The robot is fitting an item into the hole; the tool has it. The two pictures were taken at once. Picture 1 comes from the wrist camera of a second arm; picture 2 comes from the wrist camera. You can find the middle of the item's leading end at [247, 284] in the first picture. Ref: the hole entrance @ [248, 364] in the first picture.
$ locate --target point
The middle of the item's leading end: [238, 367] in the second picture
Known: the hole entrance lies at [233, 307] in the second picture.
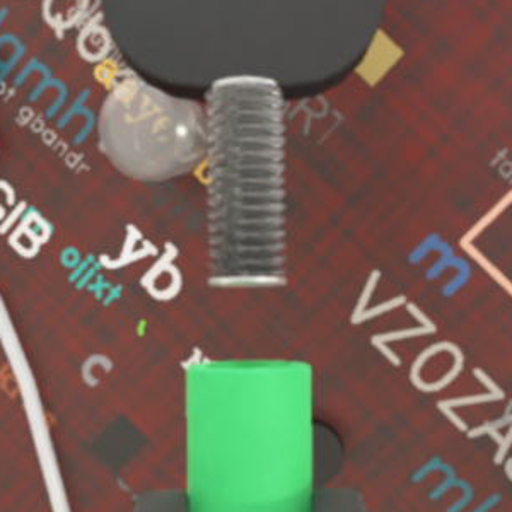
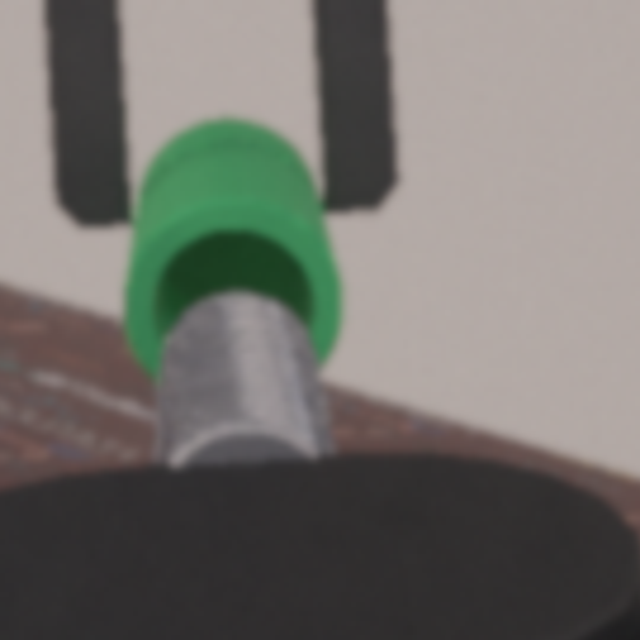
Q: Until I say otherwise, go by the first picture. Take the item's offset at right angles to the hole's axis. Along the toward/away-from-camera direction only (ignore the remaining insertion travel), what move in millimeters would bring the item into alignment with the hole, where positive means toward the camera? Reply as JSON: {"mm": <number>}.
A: {"mm": 1.0}
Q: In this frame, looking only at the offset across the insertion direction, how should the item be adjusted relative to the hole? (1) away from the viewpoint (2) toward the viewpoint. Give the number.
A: 2
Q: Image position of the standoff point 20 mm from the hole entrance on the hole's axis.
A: [246, 200]
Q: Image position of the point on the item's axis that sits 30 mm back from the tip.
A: [244, 42]
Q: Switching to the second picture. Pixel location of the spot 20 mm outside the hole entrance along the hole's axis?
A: [239, 405]
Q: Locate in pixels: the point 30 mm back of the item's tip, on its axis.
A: [251, 565]
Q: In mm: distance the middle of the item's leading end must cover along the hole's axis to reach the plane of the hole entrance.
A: 9.7 mm
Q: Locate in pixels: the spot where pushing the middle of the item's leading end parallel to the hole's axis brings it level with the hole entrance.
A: [235, 322]
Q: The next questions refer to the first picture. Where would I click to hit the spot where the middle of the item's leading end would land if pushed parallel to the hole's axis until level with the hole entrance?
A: [248, 364]
